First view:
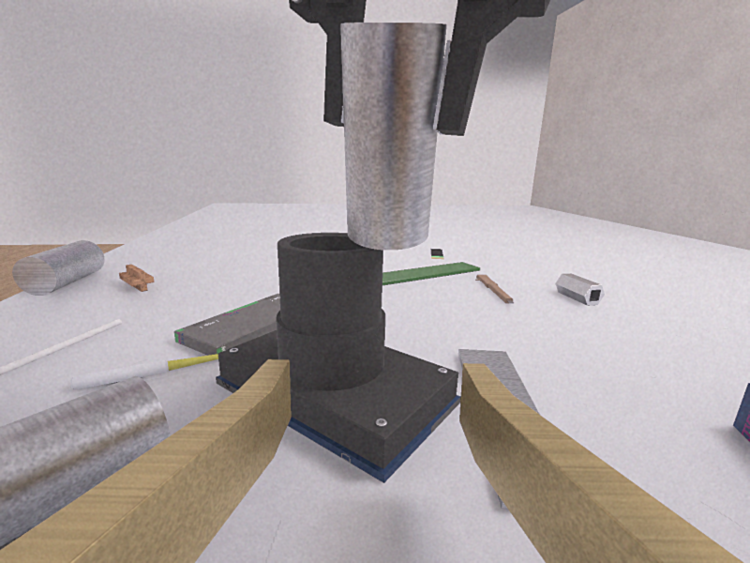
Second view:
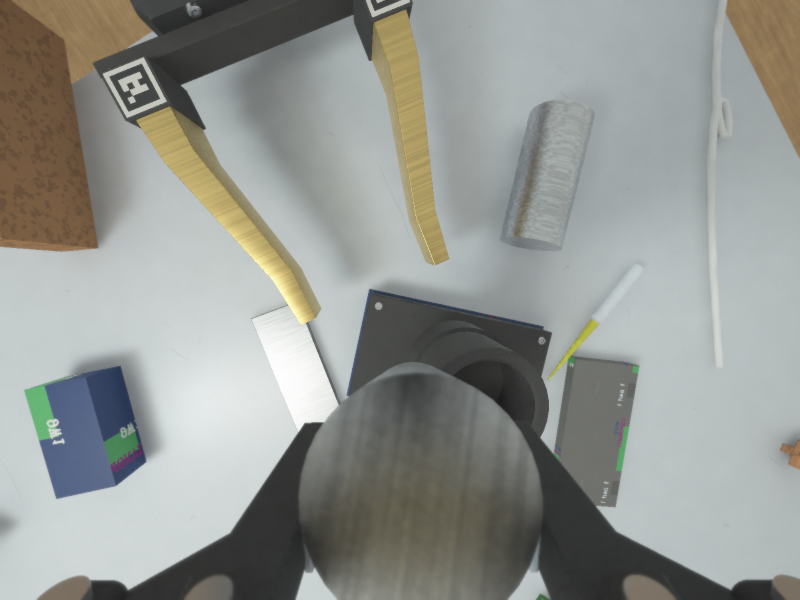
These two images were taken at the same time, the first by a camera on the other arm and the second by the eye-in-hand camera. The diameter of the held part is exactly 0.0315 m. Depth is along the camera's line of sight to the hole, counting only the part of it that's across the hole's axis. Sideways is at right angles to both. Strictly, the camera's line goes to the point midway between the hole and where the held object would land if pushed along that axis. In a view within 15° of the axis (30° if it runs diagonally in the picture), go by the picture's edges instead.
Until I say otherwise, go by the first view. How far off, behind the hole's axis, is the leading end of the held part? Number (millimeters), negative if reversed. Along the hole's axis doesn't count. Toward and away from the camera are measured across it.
-15
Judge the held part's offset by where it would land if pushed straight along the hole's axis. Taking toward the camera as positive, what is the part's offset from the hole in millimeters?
15 mm
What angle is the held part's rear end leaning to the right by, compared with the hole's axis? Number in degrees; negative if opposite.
-2
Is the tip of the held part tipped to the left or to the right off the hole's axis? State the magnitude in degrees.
2° right
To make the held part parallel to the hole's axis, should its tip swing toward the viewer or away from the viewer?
Toward
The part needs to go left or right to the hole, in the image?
Left
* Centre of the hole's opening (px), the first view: (331,241)
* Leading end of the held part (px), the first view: (387,231)
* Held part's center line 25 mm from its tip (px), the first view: (389,167)
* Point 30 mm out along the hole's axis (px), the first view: (330,168)
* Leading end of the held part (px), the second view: (413,410)
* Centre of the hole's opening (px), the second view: (488,409)
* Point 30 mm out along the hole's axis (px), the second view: (524,455)
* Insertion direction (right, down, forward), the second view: [-0.06, -0.07, 1.00]
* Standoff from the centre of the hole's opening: 7 mm
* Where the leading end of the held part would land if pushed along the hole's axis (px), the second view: (411,402)
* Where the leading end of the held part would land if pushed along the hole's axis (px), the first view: (387,249)
